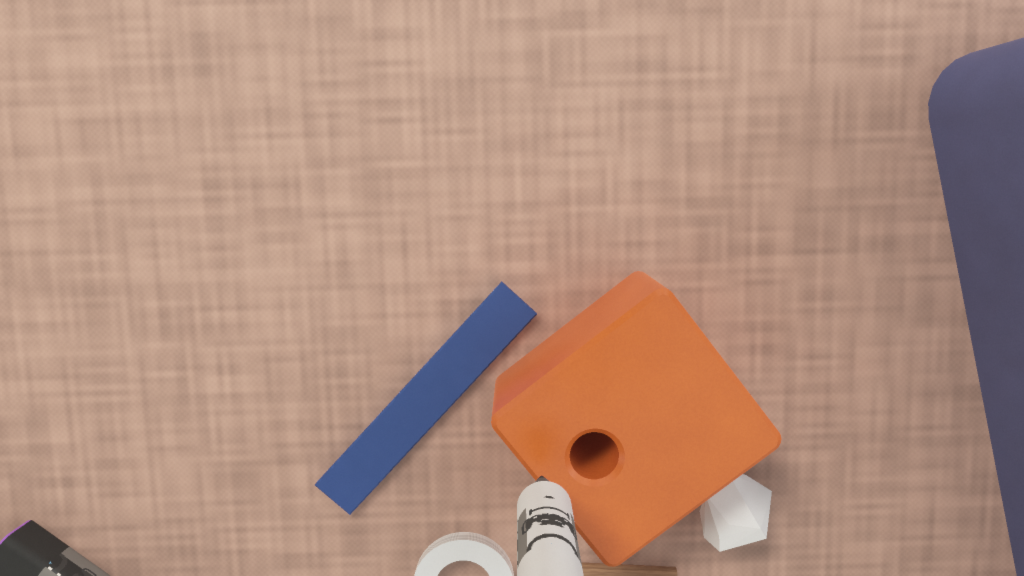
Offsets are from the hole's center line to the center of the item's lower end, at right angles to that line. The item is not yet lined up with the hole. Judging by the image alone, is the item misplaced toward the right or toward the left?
Toward the left

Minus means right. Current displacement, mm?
16.8 mm

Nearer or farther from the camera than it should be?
farther

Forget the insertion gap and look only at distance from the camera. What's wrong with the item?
Too far from the camera.

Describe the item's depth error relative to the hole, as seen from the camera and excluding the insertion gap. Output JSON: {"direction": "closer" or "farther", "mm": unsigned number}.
{"direction": "farther", "mm": 0.8}
